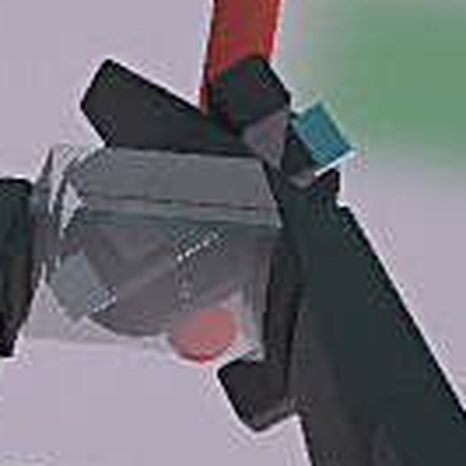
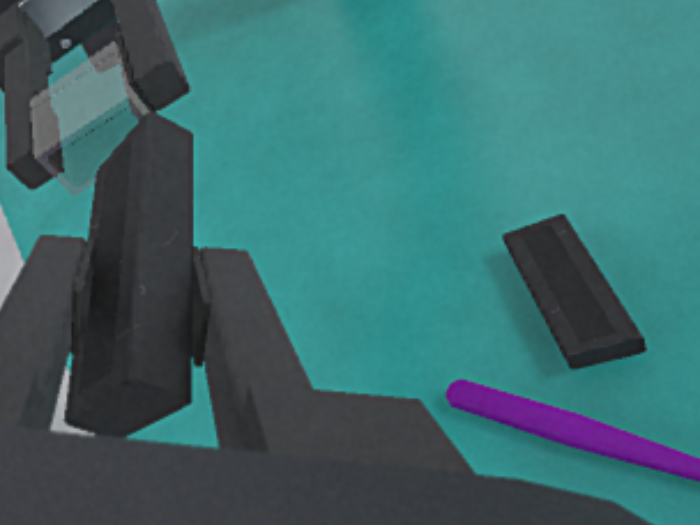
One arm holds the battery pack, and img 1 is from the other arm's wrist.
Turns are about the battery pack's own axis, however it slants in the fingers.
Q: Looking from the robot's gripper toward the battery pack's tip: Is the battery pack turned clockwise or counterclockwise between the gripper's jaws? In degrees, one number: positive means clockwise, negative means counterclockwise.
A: 30
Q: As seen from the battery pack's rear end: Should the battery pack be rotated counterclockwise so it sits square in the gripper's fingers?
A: yes
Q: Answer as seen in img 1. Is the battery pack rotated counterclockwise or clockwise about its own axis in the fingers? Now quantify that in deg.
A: 30 degrees counterclockwise
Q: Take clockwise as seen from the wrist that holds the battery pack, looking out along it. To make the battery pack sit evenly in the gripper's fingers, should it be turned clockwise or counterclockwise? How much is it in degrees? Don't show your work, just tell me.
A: 30 degrees counterclockwise
